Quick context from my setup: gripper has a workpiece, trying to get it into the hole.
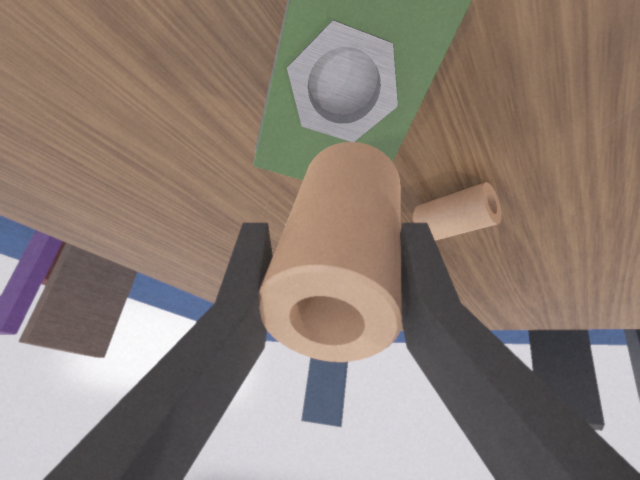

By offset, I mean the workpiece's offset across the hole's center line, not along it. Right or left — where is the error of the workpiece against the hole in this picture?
Left
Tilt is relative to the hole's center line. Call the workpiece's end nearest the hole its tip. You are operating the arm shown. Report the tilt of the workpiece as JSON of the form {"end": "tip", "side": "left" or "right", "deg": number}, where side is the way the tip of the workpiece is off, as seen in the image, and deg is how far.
{"end": "tip", "side": "right", "deg": 9}
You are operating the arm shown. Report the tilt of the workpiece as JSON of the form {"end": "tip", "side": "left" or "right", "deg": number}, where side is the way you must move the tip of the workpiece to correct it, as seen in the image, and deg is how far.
{"end": "tip", "side": "left", "deg": 9}
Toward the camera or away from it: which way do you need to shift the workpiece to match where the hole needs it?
Toward
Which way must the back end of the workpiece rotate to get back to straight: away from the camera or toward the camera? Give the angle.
Away from the camera, 2°
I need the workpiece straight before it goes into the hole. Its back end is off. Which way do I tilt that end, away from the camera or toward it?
Away from the camera.
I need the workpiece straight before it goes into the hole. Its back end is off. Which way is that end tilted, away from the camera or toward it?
Toward the camera.
